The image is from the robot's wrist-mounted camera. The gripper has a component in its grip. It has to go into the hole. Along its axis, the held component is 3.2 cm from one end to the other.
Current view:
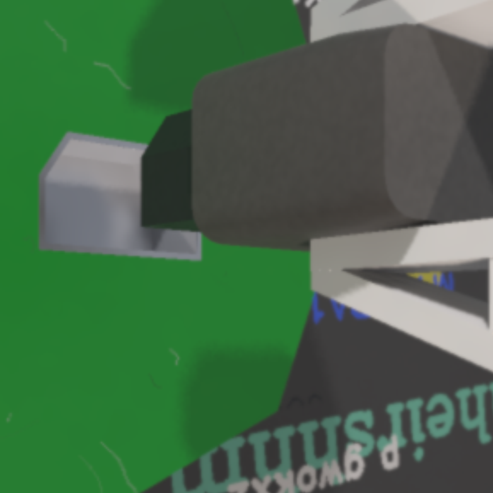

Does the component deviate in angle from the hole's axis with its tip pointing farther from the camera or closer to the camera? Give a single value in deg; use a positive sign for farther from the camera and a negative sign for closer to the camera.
0
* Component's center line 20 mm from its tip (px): [364, 154]
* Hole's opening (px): [125, 198]
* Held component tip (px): [220, 180]
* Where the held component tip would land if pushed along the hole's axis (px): [122, 198]
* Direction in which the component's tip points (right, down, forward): [-0.73, 0.00, 0.69]

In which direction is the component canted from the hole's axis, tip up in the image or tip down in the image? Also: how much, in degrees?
0°

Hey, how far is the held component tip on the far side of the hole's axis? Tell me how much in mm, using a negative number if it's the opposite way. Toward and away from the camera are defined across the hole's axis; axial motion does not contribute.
-0.3
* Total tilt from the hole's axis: 0°
